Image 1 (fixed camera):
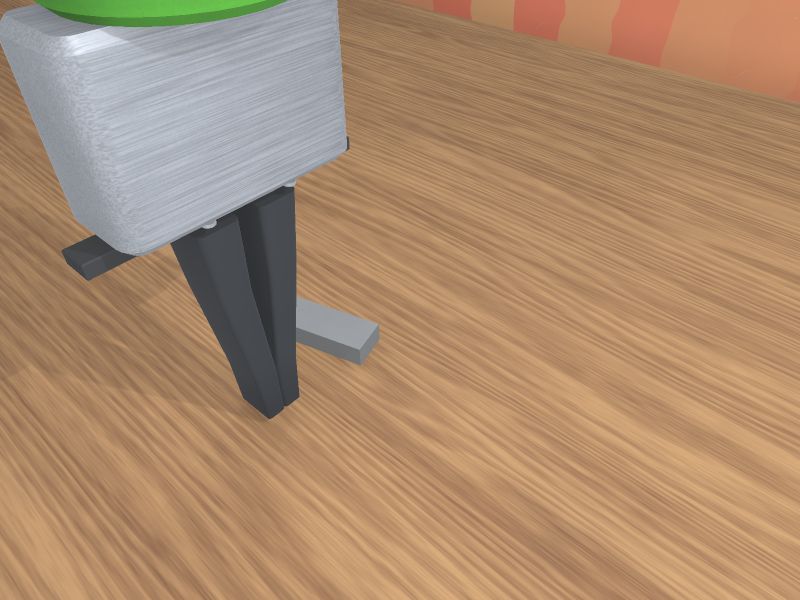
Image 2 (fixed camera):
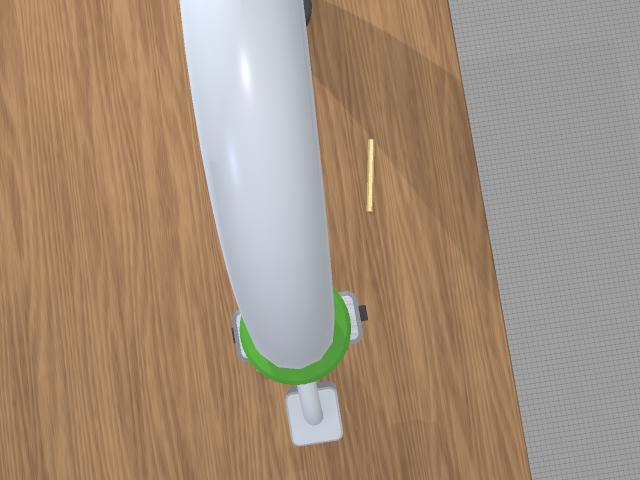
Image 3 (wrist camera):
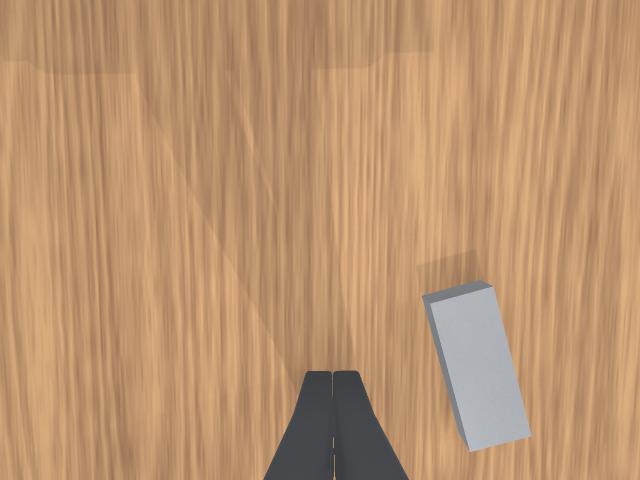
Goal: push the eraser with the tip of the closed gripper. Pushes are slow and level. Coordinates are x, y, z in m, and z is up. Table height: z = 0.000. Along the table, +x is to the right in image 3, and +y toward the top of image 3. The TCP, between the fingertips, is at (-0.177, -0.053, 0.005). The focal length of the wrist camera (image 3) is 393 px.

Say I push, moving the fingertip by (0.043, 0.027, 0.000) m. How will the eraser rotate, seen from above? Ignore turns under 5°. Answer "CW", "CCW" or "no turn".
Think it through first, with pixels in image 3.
The push goes from (332, 399) to (459, 322).
In image 3, it goes mostly right.
The center of mass is at (474, 363).
The push's line passes above the center of mass.
Pushing right, above the center of mass, turns it clockwise.
Answer: CW

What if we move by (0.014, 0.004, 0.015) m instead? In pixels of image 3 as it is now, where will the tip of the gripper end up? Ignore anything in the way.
(380, 412)
